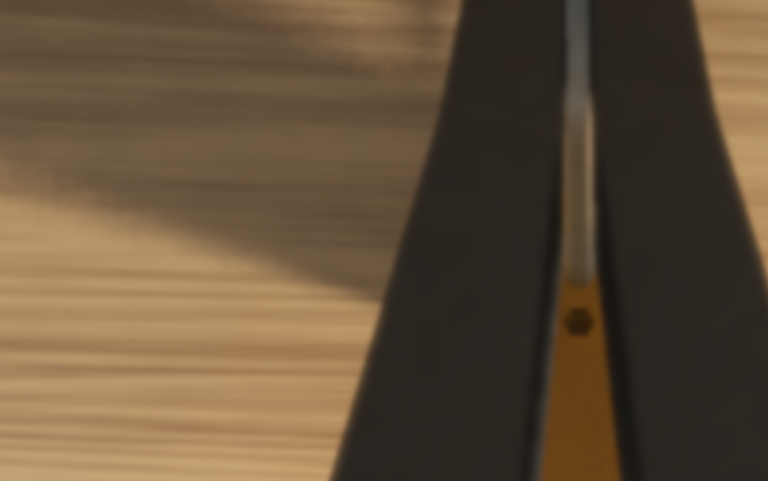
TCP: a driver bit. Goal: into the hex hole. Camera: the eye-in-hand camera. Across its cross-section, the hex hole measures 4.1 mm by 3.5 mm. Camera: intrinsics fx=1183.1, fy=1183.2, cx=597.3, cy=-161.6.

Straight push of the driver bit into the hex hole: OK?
Yes. It's lined up and straight, so guide it straight in.
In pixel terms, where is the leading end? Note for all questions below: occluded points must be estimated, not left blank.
(578,276)
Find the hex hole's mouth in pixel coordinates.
(578,322)
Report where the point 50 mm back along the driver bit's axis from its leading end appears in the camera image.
(577,33)
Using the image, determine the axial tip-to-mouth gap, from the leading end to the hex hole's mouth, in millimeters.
14.0 mm
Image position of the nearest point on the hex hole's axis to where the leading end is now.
(578,275)
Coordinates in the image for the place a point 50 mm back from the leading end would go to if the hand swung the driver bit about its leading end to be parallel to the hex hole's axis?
(577,34)
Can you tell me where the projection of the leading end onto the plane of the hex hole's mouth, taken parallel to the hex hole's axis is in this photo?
(578,322)
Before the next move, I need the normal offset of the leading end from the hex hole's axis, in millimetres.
0.1 mm
